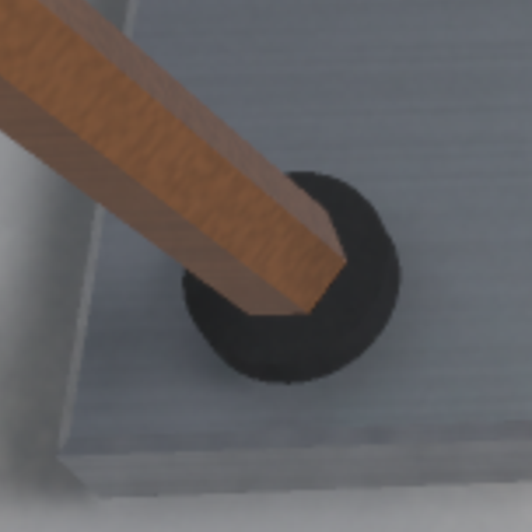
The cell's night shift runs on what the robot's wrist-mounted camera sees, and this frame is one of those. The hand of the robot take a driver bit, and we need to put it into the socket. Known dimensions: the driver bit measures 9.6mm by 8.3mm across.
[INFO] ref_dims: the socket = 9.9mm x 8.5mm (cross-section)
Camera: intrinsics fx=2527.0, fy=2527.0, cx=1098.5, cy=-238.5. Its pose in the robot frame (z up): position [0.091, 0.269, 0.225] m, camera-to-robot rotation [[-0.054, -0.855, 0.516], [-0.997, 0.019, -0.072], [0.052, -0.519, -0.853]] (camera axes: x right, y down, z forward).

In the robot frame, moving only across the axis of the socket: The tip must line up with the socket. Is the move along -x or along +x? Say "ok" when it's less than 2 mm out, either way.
+x
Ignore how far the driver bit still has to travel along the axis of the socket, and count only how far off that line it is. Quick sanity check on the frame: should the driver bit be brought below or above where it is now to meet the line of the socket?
Above
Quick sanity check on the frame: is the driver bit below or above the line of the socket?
Below
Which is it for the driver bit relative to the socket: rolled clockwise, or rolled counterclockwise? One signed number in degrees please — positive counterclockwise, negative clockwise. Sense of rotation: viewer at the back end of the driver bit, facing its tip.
-4
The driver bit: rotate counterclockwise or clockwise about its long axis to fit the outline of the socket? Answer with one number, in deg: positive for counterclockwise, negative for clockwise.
4
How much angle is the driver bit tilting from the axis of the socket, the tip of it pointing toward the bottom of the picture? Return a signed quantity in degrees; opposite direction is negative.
-1
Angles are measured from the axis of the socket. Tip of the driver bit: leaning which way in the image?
Right
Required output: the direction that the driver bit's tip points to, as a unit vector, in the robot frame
[0.00, -0.19, -0.98]
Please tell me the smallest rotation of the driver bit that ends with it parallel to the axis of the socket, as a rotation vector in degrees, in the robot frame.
[11, 0, 0]
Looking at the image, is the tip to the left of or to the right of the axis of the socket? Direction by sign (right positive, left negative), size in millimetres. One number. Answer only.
3.8
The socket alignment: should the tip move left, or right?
left
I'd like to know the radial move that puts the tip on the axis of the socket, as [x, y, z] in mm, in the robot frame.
[4.4, 3.5, 0.0]
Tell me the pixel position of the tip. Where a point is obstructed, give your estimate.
(291,265)
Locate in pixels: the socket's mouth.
(285,265)
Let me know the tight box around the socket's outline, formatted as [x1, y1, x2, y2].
[228, 216, 342, 315]
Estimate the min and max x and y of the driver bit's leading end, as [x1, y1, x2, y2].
[244, 221, 339, 310]
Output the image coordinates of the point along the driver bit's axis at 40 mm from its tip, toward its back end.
(39,62)
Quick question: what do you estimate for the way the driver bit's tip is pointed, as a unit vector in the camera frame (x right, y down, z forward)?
[0.14, 0.50, 0.85]
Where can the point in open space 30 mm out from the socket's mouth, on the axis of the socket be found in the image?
(195,123)
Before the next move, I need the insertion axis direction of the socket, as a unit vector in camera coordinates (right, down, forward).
[-0.05, 0.52, 0.85]
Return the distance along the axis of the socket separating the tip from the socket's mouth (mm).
11.9 mm
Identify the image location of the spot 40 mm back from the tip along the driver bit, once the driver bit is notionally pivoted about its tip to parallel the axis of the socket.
(156,51)
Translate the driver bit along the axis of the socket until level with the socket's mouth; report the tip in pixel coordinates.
(323,315)
